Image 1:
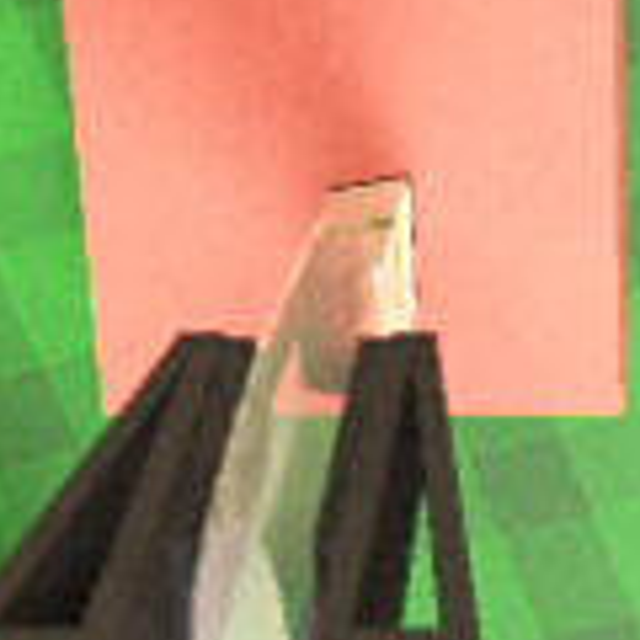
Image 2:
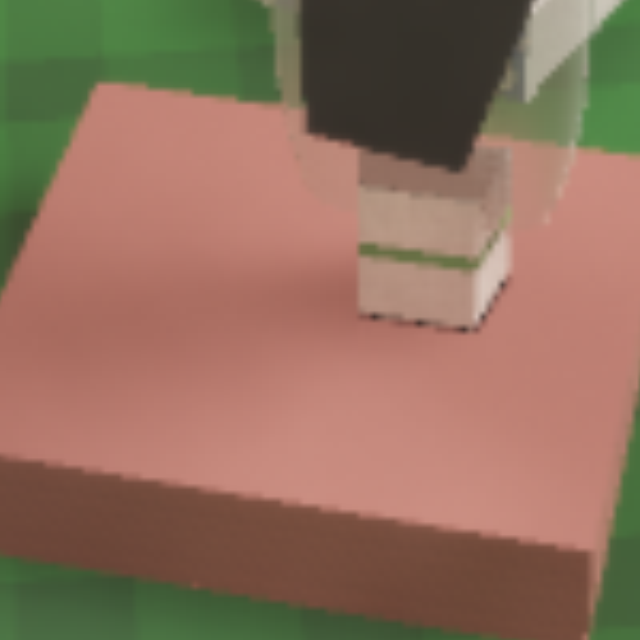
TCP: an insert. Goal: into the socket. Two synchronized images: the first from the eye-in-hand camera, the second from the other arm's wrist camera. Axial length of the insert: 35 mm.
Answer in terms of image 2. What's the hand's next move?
It's lined up and straight, so push it straight in.

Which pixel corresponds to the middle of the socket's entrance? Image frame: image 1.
(373, 238)

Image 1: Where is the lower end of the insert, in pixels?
(372, 239)

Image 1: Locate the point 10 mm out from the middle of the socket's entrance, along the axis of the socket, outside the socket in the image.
(343, 332)

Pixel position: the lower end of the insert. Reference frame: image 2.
(424, 293)

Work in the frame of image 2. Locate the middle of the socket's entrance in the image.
(425, 295)

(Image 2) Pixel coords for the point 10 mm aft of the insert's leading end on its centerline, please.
(427, 171)

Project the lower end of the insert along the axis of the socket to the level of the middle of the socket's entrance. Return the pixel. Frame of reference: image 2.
(424, 294)

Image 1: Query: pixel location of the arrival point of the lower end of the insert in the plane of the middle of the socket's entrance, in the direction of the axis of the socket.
(373, 237)
